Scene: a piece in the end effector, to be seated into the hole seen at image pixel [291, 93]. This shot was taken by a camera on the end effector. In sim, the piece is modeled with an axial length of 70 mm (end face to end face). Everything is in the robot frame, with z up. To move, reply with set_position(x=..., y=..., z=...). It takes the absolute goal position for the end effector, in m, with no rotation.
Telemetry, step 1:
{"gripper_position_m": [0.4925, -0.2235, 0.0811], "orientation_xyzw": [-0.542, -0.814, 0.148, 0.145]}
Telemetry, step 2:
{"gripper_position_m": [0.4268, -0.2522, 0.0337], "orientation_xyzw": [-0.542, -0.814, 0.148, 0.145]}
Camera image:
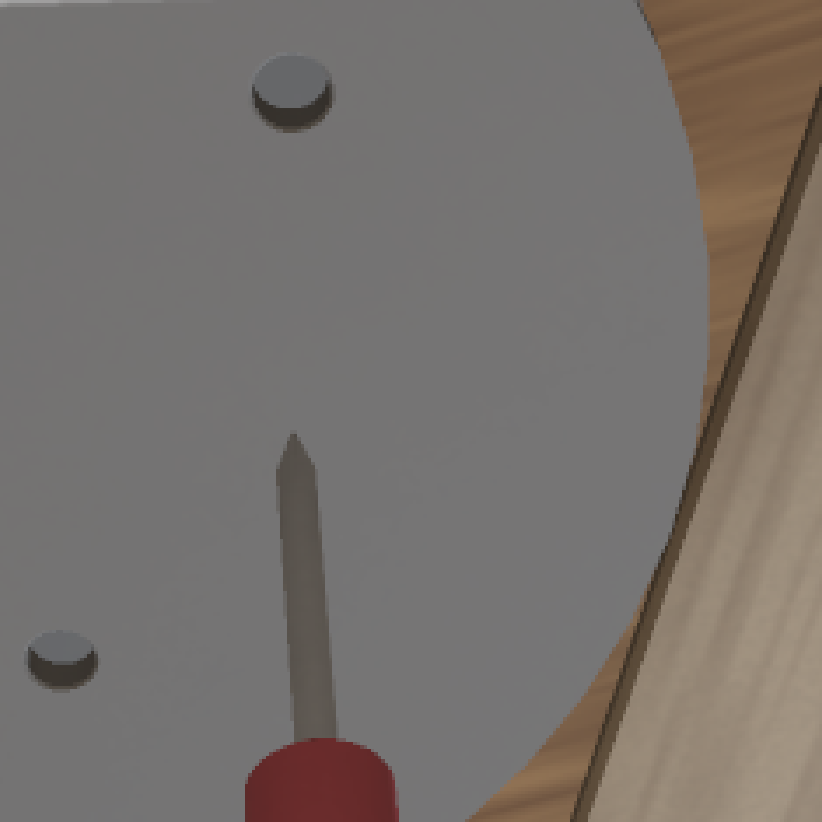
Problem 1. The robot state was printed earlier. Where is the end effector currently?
[0.4268, -0.2522, 0.0337]

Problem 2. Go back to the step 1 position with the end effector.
set_position(x=0.4925, y=-0.2235, z=0.0811)
